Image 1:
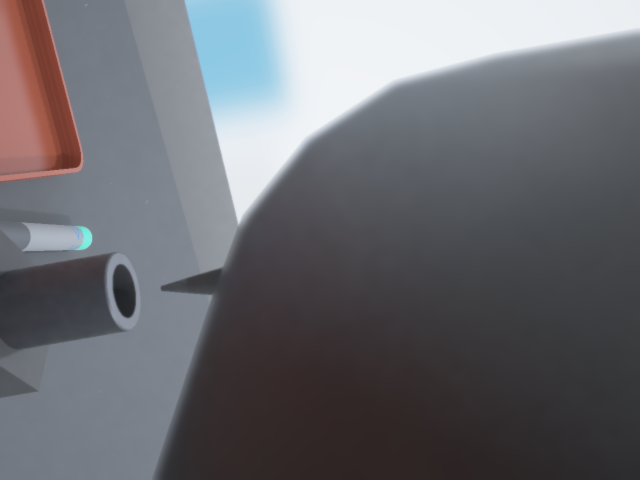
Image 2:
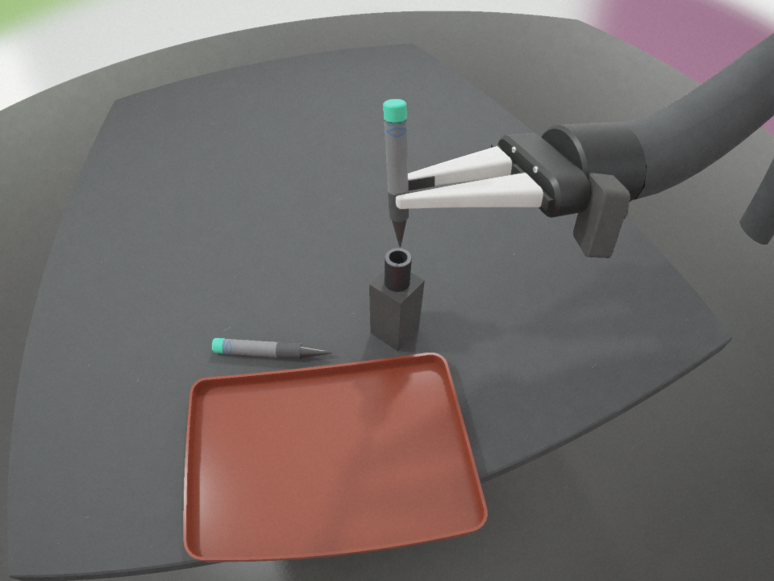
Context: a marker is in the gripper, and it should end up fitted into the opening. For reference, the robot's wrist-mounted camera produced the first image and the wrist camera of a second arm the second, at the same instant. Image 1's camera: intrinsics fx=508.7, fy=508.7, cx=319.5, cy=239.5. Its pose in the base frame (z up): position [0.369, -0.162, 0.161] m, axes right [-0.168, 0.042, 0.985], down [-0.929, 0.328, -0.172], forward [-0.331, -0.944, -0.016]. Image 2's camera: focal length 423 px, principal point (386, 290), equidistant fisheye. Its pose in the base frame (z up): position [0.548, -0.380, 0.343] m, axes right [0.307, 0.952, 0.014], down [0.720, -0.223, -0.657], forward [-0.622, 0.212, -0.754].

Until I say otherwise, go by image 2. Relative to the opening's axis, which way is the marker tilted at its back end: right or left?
left
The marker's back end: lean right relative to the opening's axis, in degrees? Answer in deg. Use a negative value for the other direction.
-4
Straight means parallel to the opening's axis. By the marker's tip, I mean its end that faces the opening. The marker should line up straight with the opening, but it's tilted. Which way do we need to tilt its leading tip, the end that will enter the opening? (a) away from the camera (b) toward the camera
a
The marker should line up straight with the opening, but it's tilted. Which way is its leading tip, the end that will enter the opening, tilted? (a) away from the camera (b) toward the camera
b
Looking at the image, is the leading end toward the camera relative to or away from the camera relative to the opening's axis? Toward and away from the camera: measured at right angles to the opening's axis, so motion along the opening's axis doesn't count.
away
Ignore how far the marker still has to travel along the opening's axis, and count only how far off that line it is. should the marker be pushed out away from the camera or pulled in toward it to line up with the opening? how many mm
pulled in toward the camera, 1.1 mm
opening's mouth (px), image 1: (124, 290)
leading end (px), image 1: (161, 288)
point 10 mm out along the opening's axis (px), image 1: (160, 284)
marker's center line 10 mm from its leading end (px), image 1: (197, 284)
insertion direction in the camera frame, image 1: [-0.98, 0.17, 0.02]
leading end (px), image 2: (400, 246)
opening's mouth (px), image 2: (398, 257)
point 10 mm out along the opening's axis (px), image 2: (398, 248)
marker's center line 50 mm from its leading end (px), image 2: (398, 193)
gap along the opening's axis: 10.5 mm
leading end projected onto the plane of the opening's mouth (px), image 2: (399, 256)
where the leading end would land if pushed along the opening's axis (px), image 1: (123, 295)
